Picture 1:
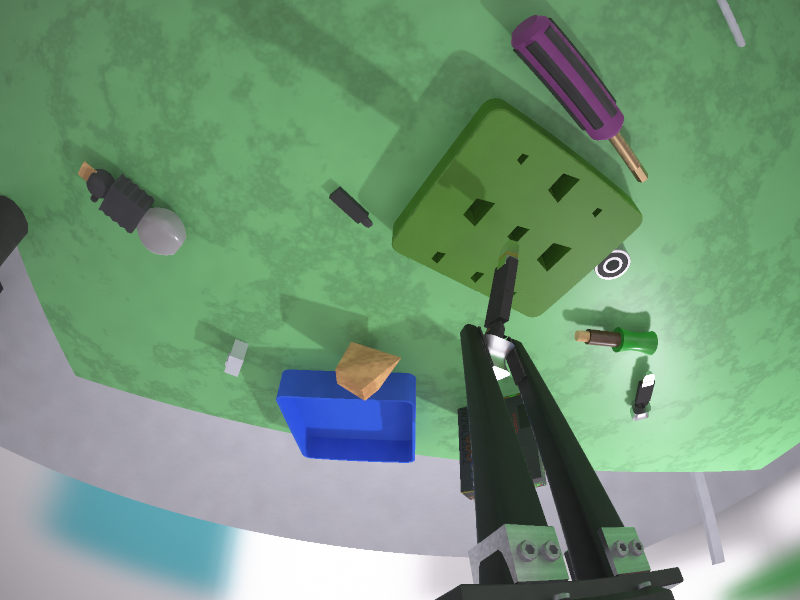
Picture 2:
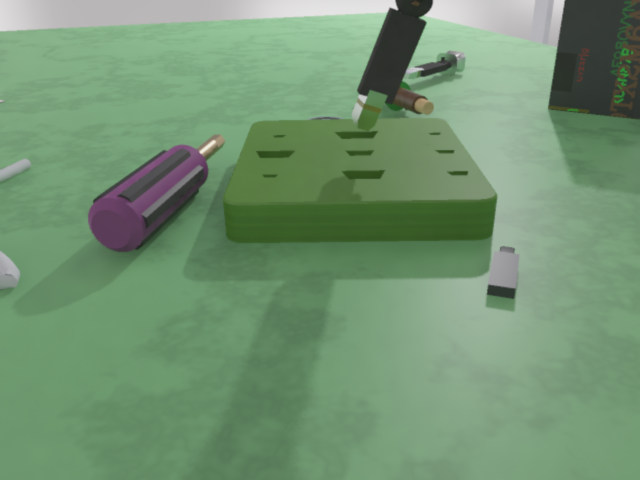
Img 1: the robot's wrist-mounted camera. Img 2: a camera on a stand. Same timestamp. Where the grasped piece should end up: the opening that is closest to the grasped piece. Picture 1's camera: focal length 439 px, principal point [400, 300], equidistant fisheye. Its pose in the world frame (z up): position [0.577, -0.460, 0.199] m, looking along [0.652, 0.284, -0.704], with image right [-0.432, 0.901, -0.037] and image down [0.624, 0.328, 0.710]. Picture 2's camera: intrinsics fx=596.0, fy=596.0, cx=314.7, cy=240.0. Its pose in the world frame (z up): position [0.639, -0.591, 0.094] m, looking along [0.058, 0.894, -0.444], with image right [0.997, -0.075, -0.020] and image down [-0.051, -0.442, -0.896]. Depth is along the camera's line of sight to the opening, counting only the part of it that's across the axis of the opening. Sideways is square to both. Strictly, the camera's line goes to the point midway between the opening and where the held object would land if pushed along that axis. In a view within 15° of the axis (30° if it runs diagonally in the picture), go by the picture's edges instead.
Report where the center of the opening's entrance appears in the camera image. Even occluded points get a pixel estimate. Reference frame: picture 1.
[517, 234]
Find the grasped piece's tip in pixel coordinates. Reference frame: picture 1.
[509, 243]
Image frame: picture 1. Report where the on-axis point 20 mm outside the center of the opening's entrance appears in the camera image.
[523, 258]
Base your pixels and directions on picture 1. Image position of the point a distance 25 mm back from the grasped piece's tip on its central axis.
[503, 285]
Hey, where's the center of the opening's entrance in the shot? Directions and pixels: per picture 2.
[360, 152]
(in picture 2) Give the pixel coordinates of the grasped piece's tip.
[361, 128]
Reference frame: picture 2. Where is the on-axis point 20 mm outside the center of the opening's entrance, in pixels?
[360, 105]
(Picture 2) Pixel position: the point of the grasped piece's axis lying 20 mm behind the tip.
[381, 81]
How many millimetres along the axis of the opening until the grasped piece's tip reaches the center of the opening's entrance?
12.8 mm
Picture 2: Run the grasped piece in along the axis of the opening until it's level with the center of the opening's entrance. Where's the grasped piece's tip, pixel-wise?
[361, 158]
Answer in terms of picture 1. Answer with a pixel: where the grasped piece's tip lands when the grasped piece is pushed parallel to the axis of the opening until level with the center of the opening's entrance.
[506, 228]
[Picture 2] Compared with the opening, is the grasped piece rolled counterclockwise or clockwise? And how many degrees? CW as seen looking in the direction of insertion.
Counterclockwise, 8°
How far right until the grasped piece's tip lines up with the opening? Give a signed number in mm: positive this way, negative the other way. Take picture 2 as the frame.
-0.6
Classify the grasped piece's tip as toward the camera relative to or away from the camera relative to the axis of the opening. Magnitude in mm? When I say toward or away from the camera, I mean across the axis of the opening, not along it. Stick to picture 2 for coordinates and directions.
Toward, 7.5 mm
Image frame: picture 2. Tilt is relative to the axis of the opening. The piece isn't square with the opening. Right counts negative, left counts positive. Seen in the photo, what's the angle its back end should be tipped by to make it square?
21°
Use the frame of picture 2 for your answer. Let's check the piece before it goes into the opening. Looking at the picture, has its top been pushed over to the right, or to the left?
Right
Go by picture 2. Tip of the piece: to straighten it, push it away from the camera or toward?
Toward
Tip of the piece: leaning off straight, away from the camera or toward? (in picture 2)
Away
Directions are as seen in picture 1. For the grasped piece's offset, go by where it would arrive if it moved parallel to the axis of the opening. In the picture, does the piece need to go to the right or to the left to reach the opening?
It needs to go to the right.
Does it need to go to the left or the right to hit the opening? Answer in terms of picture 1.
right
